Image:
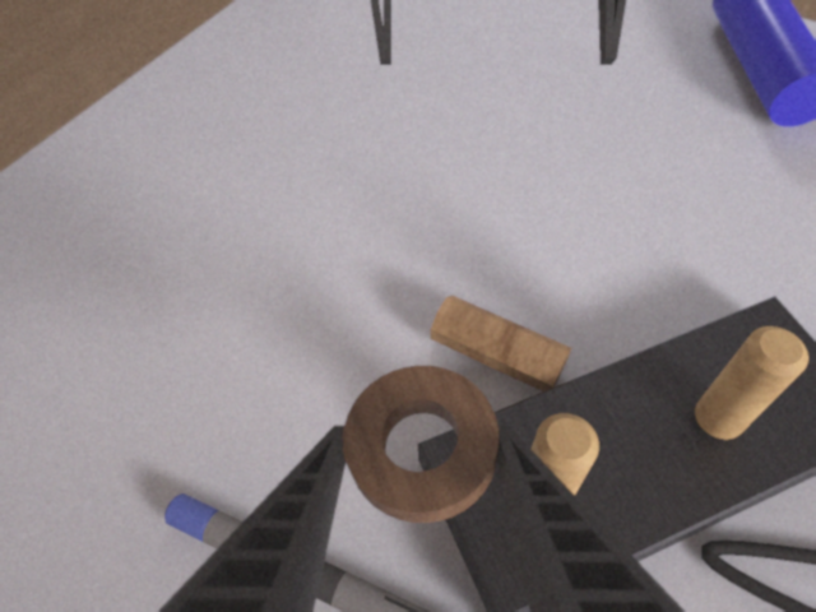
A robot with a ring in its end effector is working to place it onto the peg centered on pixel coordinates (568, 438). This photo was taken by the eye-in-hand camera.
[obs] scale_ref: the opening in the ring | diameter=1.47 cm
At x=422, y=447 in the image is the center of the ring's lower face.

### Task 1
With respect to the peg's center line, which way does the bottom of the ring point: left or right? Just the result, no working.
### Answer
Right
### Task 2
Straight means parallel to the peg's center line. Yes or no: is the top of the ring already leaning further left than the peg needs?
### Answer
yes
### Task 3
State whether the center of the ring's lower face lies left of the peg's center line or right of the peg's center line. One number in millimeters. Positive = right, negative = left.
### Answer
-28.5
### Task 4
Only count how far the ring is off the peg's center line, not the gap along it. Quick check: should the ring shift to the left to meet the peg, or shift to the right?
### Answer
It should shift to the right.
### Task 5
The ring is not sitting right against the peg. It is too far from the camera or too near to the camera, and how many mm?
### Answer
Too near to the camera, by 13.2 mm.
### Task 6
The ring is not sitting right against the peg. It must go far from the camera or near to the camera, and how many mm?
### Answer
Far from the camera, by 13.2 mm.
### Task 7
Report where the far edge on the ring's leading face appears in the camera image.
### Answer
x=441, y=382
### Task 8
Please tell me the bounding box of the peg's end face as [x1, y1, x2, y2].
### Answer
[547, 418, 590, 459]
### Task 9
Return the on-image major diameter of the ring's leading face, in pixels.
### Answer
149
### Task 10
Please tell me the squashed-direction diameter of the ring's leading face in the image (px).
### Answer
141
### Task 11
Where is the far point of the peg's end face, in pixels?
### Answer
x=572, y=418
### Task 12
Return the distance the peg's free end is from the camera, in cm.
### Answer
14.8 cm
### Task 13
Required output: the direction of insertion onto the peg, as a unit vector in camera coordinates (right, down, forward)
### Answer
[0.03, 0.55, 0.83]
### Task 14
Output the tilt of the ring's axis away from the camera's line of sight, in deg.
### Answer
22
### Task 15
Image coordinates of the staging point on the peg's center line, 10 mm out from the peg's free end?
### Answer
x=577, y=419
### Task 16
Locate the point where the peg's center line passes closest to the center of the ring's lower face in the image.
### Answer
x=575, y=423
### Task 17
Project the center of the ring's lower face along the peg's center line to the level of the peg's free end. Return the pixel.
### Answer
x=422, y=461
